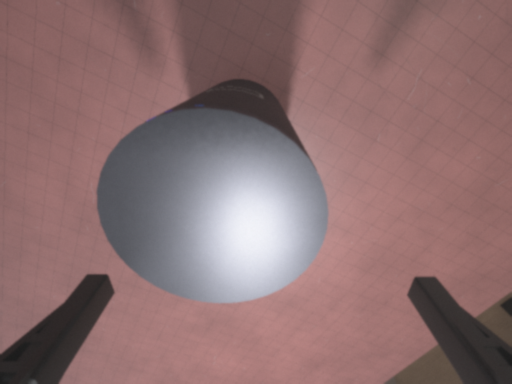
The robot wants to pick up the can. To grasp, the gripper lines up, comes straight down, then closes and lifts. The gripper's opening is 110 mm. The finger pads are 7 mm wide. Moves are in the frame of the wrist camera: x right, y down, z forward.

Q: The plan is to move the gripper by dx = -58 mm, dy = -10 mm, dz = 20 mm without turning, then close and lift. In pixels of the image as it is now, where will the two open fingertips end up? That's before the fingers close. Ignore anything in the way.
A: (9, 245) and (252, 247)

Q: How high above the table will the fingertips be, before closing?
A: 94 mm

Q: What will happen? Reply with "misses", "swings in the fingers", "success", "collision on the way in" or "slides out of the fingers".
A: collision on the way in

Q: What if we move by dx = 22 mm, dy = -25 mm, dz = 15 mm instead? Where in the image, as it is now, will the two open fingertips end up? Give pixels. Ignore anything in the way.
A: (182, 213) and (438, 214)

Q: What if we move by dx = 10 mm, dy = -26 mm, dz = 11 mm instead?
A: (152, 211) and (417, 212)

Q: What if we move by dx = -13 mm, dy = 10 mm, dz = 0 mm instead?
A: (78, 311) and (375, 313)

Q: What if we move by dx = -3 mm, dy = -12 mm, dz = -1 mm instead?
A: (103, 251) and (403, 254)

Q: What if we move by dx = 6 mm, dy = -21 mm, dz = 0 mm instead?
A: (128, 226) and (425, 228)

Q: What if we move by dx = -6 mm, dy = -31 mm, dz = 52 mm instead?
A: (154, 197) and (343, 198)
